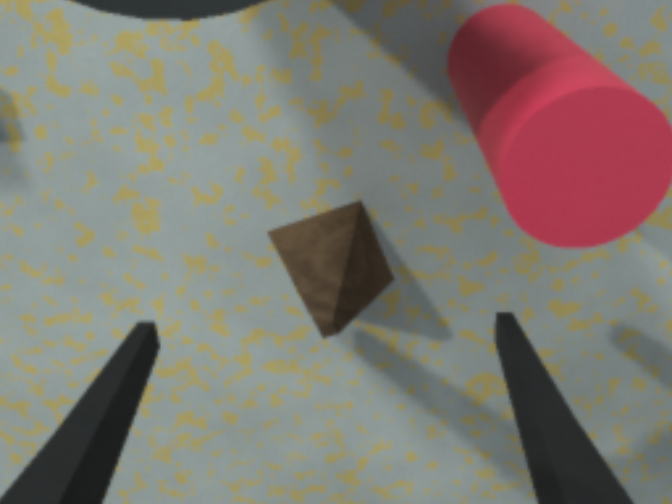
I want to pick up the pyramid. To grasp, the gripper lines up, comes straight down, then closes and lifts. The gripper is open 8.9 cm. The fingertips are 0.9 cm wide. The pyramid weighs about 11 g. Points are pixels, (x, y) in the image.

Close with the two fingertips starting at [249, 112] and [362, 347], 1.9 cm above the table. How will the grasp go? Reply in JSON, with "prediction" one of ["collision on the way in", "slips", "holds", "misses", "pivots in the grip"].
{"prediction": "holds"}
